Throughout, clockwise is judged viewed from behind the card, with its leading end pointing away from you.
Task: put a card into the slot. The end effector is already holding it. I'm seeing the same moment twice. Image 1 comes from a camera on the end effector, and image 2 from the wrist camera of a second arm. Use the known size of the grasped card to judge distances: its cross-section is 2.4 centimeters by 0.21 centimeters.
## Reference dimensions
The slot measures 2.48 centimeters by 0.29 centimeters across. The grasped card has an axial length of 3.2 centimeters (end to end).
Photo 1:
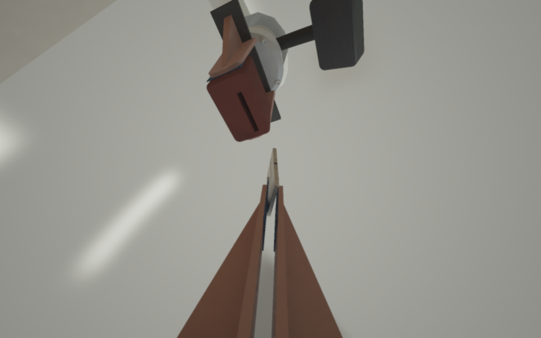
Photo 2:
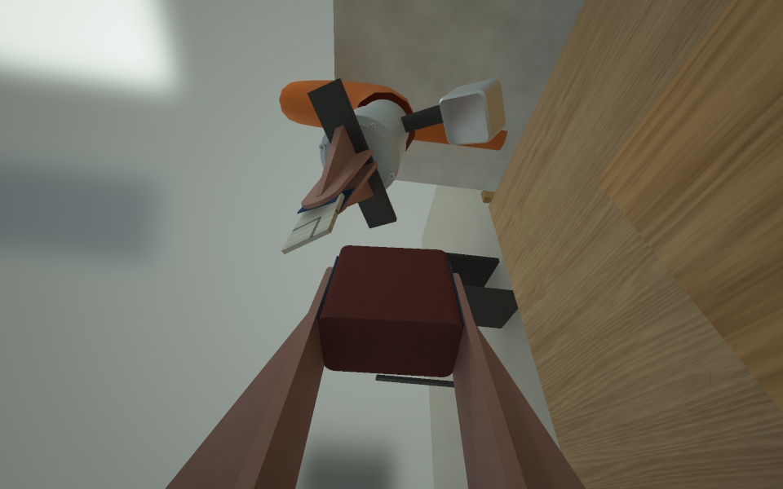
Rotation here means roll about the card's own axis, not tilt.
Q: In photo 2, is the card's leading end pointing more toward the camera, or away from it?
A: toward
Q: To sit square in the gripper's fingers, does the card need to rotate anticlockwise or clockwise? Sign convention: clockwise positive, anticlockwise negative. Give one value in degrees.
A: -7
